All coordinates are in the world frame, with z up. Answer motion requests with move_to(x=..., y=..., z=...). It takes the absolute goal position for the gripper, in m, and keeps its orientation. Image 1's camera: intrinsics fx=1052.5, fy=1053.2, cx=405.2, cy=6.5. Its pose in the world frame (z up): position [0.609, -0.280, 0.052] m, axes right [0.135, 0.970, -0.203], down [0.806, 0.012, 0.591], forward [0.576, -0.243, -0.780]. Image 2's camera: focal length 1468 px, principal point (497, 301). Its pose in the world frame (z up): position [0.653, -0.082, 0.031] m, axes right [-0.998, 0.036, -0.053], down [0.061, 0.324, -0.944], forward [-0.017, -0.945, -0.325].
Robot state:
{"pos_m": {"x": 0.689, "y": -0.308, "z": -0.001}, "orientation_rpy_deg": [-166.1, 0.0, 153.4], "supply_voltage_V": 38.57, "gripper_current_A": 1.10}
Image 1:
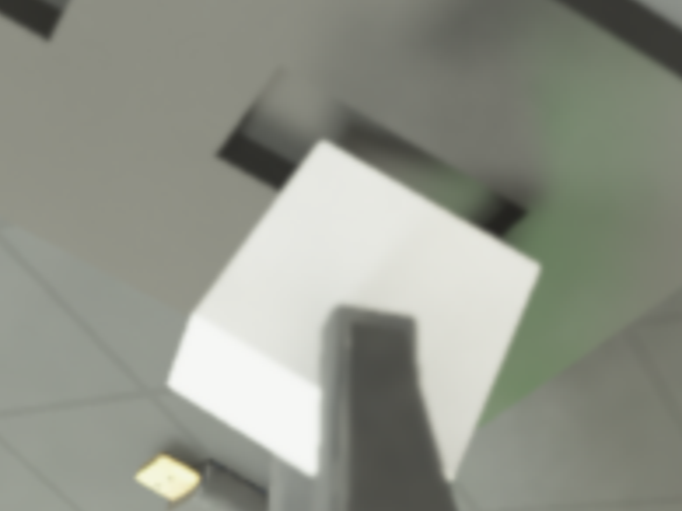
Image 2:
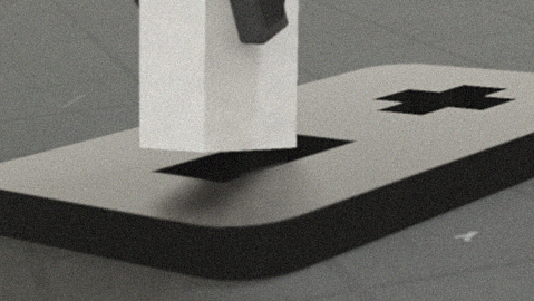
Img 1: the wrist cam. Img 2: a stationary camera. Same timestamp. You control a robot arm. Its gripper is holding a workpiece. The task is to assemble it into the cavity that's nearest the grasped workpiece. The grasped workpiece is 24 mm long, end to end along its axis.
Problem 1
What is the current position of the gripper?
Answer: {"x": 0.689, "y": -0.308, "z": -0.001}
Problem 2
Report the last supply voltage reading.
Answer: 38.57 V
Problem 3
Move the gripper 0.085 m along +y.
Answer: move_to(x=0.689, y=-0.223, z=-0.001)
